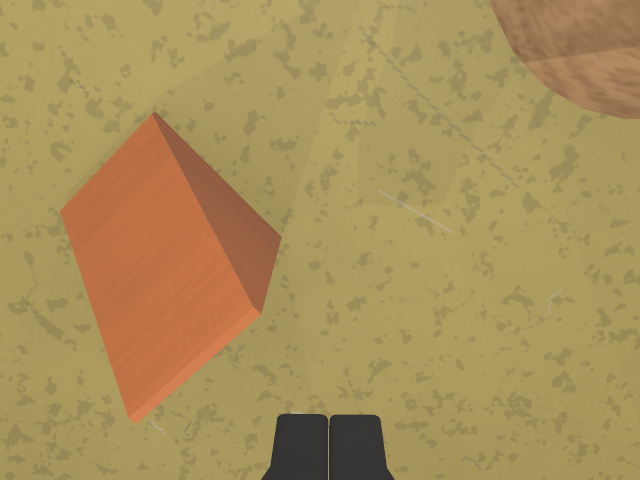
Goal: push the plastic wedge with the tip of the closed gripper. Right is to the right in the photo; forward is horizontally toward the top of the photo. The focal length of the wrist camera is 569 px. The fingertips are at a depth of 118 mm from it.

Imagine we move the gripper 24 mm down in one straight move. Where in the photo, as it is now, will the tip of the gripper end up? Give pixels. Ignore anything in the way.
[329, 384]

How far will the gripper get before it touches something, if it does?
All the way

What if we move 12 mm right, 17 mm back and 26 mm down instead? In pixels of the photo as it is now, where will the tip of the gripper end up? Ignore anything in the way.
[374, 440]

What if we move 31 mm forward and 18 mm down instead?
[329, 275]

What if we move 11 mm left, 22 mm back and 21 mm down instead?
[284, 465]
